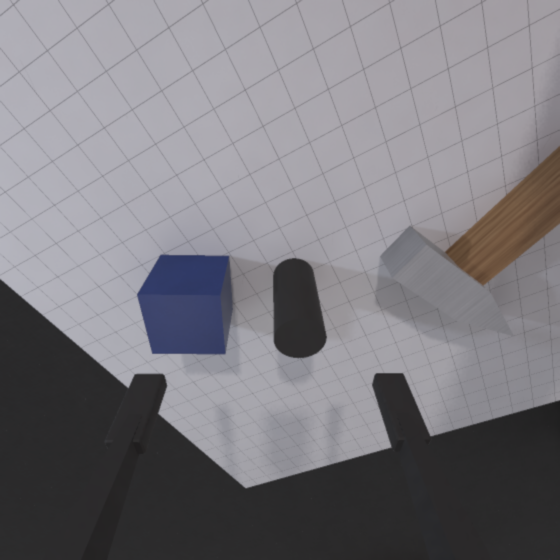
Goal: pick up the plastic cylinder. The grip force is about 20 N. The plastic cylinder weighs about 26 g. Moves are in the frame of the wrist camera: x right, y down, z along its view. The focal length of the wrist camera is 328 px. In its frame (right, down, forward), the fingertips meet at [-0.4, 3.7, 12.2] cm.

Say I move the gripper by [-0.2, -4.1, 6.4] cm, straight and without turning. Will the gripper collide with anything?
Yes.

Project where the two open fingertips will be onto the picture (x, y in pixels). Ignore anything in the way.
[202, 272] and [338, 272]
